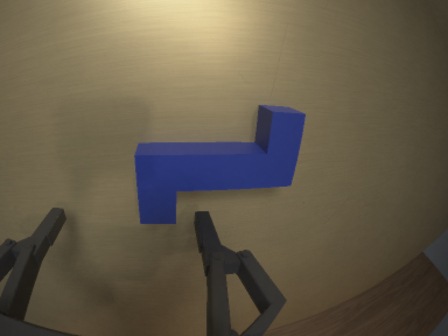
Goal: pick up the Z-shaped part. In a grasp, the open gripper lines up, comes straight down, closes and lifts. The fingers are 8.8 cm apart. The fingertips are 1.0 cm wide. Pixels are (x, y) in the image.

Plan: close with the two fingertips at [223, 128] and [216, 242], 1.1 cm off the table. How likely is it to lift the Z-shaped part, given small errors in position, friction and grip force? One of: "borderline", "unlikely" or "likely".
likely
